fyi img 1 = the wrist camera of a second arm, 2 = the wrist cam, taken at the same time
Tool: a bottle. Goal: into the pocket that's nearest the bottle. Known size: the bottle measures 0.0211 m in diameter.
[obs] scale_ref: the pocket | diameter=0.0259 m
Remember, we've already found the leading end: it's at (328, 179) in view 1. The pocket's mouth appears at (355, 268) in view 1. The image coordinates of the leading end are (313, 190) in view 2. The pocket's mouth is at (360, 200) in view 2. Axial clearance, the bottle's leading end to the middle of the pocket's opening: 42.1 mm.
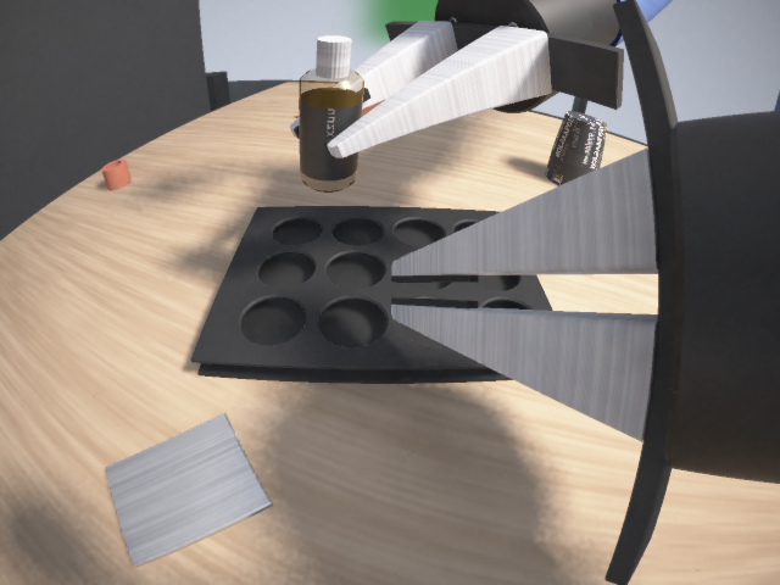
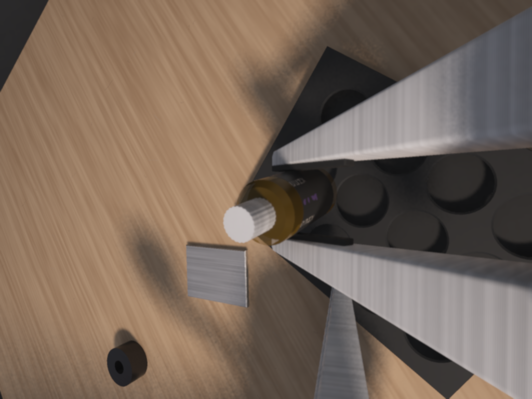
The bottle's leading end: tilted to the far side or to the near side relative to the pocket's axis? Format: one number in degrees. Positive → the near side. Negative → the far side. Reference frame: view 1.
-7.5
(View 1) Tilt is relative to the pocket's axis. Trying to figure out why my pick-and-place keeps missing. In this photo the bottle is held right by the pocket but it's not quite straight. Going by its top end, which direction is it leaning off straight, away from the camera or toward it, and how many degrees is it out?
Toward the camera, 7.5°
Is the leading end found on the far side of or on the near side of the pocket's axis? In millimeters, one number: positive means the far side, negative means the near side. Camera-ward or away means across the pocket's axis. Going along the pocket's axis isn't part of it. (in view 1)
+2
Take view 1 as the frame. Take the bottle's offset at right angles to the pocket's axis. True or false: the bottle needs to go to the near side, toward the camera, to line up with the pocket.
True
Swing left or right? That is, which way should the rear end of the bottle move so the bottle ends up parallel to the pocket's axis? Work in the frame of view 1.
Left
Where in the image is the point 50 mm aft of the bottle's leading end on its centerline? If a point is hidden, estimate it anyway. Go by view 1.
(333, 49)
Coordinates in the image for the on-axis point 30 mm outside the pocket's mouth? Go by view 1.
(354, 208)
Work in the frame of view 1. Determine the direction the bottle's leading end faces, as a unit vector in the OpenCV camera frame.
[-0.11, 0.65, 0.75]
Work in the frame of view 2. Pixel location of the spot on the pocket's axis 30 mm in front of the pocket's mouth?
(341, 204)
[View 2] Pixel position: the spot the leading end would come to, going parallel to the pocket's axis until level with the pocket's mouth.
(345, 188)
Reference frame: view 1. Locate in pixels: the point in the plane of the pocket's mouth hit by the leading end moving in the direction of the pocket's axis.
(333, 266)
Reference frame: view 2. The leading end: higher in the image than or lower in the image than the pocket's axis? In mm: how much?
Higher, 7 mm
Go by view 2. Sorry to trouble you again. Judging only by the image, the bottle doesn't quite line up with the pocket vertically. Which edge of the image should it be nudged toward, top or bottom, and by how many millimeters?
Bottom, 7 mm
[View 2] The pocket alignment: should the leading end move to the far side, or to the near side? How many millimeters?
Near side, 7 mm
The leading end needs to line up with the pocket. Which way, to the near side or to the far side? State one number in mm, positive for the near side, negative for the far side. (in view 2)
+7
